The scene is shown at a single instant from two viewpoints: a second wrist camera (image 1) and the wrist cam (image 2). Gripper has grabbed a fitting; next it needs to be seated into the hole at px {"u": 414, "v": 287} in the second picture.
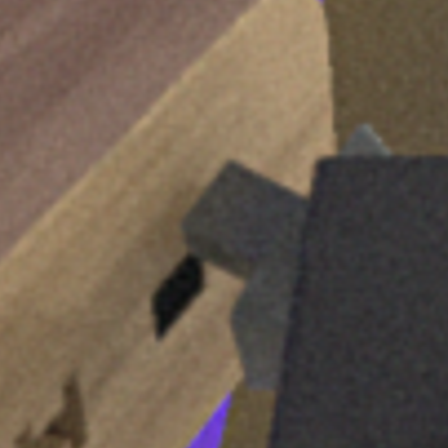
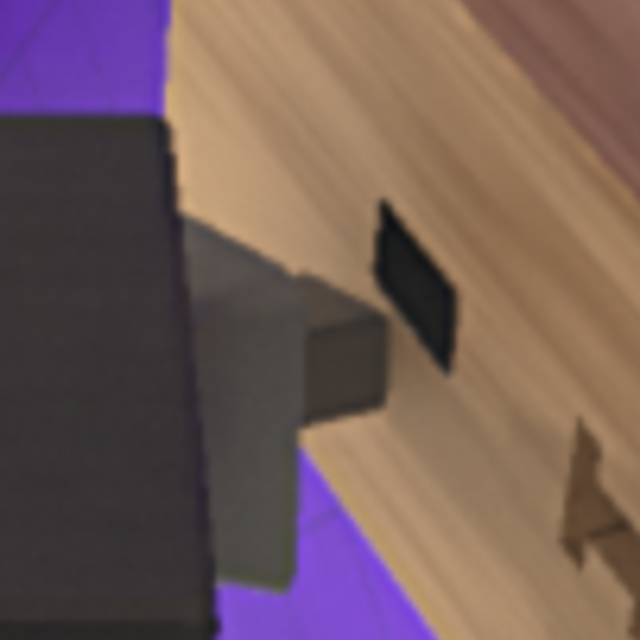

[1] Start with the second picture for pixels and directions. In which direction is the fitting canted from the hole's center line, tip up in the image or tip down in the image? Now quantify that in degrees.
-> 4° down
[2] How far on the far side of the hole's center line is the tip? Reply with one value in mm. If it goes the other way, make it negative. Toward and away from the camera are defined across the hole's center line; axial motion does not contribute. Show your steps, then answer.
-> The second picture: tip at (347, 339), hole at (414, 287)
The first picture: tip at (208, 204), hole at (179, 290)
Let g be the gap along the axis, d the offset away from the second picture's camera, and s the offset downward in the second picture
s ≈ 1.2 mm
In the second picture it looks 3.3 mm out along the axis: 0.91 g + 0.42 d = 3.3
In the first picture it looks -6.1 mm across the axis (down is positive): -1.0 d + 0.08 s = -6.1
Solving: g = 0.8 mm, d = 6.2 mm
=> 6.2
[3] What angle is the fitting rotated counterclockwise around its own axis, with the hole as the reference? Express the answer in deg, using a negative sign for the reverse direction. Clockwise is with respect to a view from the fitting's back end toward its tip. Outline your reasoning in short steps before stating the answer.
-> Across its tip, its midline runs from (345, 388) to (349, 290)
Matched to the hole, that would run from (336, 379) to (359, 298)
So it's rolled about 19° counterclockwise
=> 19
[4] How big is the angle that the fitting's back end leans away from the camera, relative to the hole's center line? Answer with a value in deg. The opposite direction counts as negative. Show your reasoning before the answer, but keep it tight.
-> If it were straight, the fitting would be seen about 66° from end-on
It's seen about 56° from end-on
Its back end leans 66 - 56 = 10° towards the camera, so its tip points away from the camera
=> -10
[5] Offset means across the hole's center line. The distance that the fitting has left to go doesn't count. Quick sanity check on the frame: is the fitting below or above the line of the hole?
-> Below
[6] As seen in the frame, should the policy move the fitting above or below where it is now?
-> Above
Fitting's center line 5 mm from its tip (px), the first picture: (268, 236)
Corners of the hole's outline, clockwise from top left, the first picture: (200, 237), (206, 286), (157, 345), (150, 295)
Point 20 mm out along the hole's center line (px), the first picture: (441, 372)
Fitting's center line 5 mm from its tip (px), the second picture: (248, 360)
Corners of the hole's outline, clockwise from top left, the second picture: (380, 195), (460, 294), (449, 380), (371, 280)
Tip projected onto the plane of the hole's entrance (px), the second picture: (364, 334)
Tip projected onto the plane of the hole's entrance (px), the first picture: (198, 201)
